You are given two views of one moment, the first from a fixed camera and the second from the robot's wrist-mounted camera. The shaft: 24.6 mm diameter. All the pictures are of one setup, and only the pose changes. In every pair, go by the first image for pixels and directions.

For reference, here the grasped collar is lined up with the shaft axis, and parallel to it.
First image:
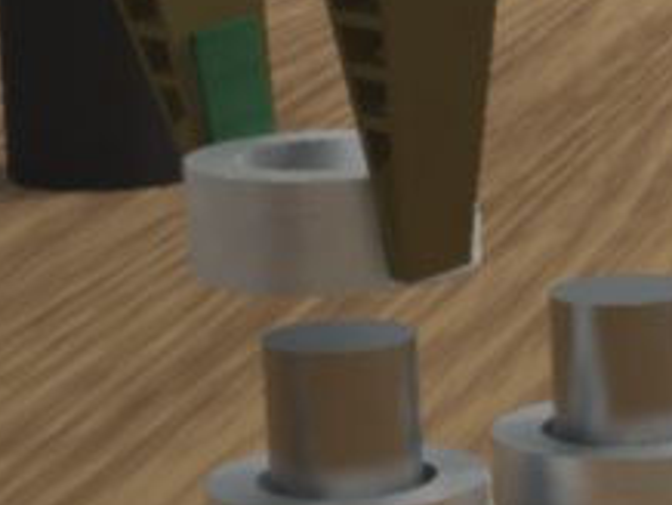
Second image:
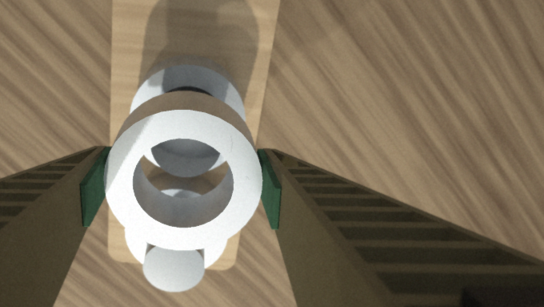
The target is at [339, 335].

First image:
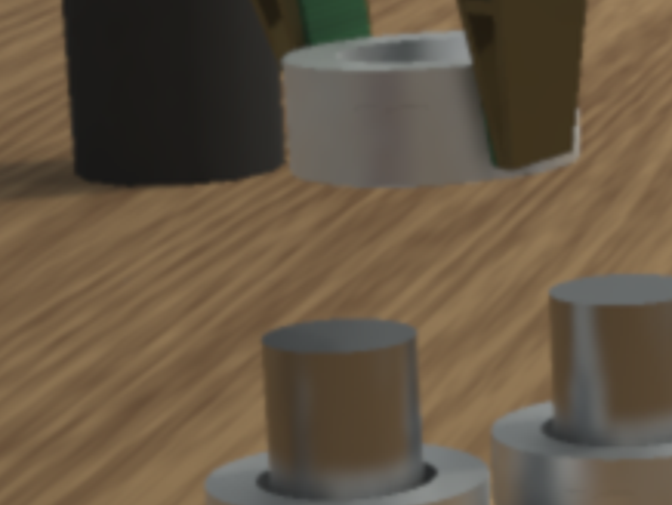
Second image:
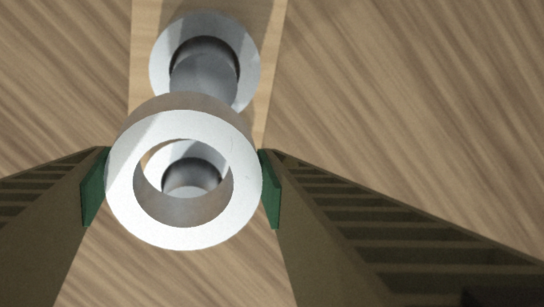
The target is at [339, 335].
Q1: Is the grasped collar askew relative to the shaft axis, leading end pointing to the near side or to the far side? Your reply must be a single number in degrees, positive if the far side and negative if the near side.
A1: -1

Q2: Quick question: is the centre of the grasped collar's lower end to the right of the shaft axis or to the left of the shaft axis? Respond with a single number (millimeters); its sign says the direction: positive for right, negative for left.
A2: 16.4

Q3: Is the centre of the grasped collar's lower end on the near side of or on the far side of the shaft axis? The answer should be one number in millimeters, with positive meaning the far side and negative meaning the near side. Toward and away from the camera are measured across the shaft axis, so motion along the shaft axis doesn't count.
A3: 4.7
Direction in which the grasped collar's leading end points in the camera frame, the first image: [0.06, 0.96, 0.29]

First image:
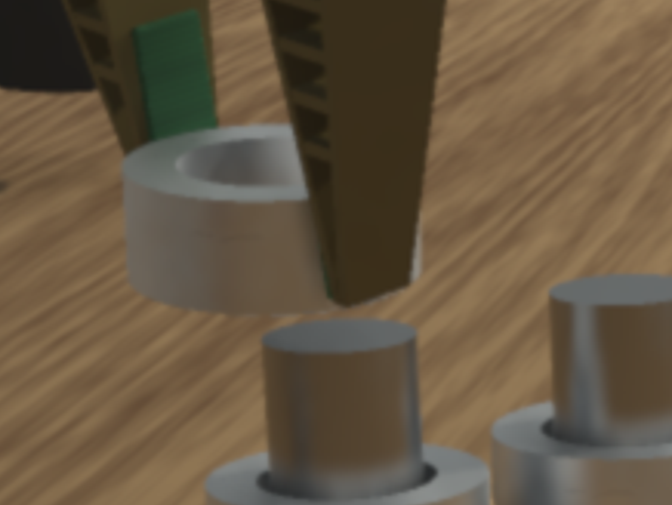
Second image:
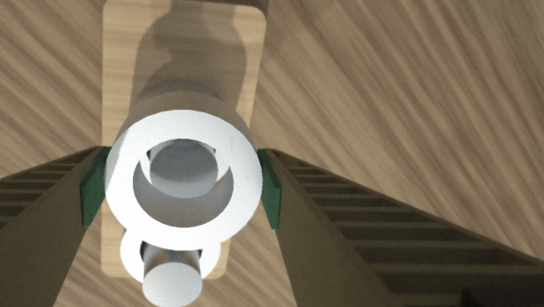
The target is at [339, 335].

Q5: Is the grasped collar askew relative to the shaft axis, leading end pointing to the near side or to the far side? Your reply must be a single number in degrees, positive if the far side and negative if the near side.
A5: 5

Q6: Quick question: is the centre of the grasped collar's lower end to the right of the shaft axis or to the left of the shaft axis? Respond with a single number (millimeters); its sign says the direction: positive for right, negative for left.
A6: -9.5

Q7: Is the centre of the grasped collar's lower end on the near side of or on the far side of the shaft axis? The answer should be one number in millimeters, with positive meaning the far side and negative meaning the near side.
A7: -6.4
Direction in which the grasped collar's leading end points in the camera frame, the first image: [0.01, 0.92, 0.39]

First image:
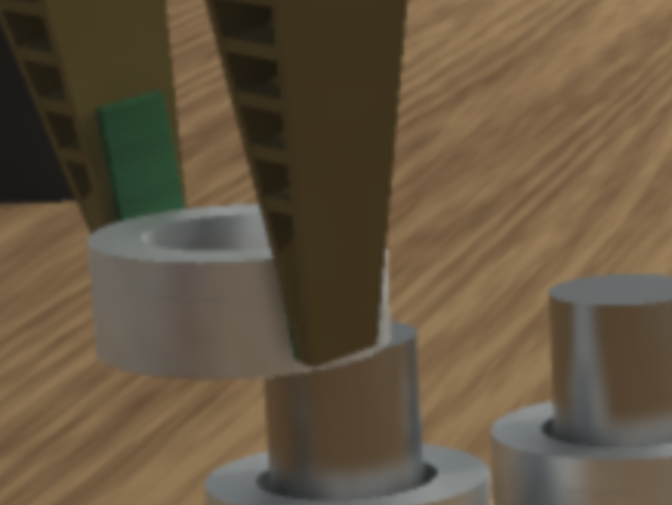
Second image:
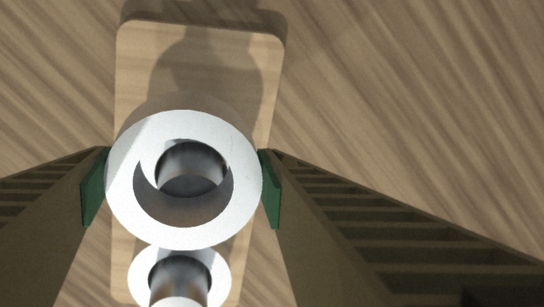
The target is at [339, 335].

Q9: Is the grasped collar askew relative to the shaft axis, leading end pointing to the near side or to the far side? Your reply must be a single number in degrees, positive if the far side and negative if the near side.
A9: 0

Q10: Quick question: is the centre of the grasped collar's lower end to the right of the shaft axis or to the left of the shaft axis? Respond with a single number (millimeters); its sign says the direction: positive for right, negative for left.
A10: -14.9

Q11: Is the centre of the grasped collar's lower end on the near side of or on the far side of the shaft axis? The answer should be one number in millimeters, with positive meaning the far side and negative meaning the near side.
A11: -11.2
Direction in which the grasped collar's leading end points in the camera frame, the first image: [0.04, 0.95, 0.31]

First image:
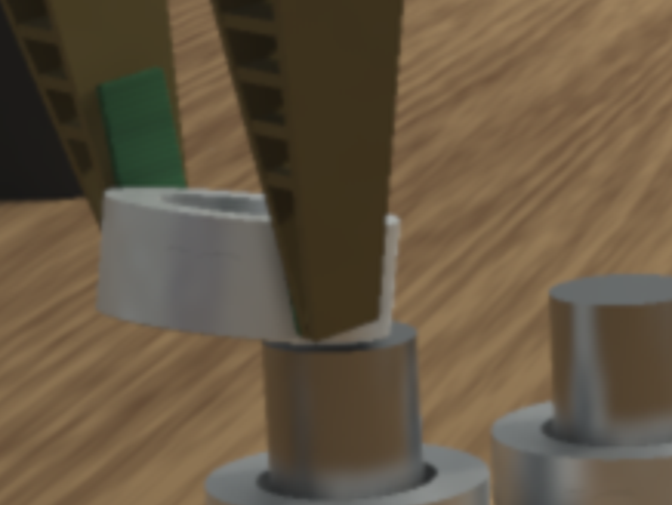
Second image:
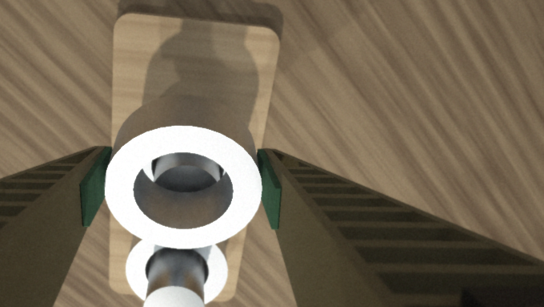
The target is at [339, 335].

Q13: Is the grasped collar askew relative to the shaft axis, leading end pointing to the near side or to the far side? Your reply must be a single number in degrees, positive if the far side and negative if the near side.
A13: -5

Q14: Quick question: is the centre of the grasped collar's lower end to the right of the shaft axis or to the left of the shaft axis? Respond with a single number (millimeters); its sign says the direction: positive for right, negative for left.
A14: -14.8

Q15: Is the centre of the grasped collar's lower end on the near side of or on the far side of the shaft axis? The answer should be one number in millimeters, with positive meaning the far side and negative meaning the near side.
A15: -9.5
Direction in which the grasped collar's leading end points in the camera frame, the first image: [-0.10, 0.97, 0.21]

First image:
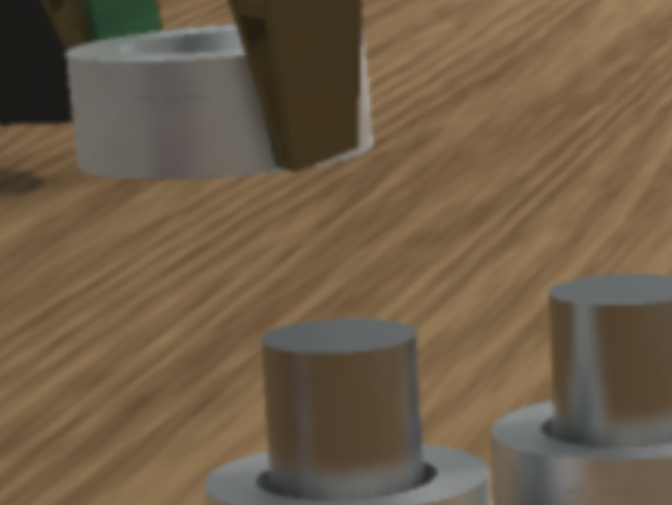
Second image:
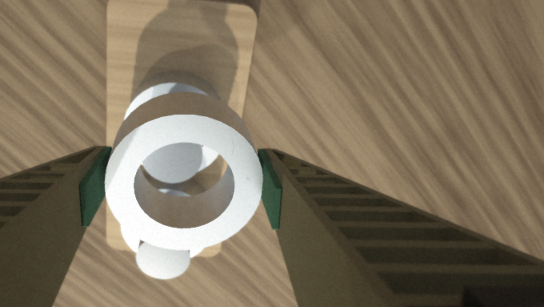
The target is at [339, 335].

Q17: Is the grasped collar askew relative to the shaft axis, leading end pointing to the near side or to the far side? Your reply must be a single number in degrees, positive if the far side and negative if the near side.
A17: -2

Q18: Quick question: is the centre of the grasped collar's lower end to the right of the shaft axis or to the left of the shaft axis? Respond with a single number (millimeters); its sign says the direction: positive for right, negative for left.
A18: -15.9

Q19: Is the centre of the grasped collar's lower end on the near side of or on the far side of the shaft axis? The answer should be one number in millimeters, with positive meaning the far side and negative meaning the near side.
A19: -3.1
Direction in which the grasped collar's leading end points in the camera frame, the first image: [0.07, 0.96, 0.28]
